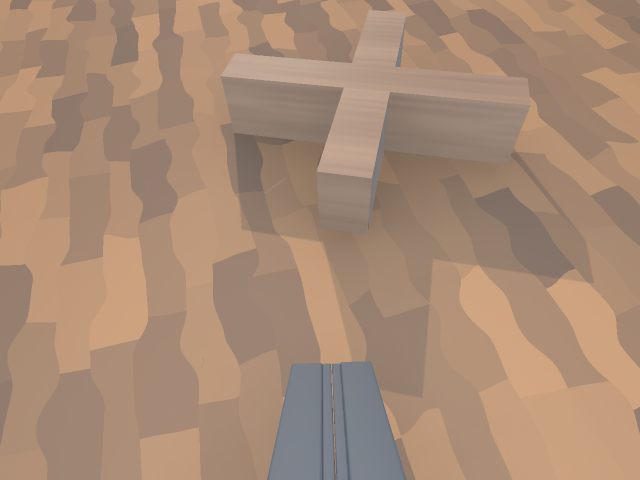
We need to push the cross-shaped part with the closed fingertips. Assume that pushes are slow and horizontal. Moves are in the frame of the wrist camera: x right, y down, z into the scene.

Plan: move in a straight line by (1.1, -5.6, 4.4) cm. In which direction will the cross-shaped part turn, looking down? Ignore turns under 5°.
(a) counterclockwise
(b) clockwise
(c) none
c

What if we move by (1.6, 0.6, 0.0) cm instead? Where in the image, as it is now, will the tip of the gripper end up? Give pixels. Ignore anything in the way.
(401, 406)

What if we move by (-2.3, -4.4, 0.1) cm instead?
(235, 198)

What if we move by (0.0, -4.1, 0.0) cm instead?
(332, 210)

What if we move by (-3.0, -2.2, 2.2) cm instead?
(225, 281)

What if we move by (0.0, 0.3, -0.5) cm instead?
(332, 400)
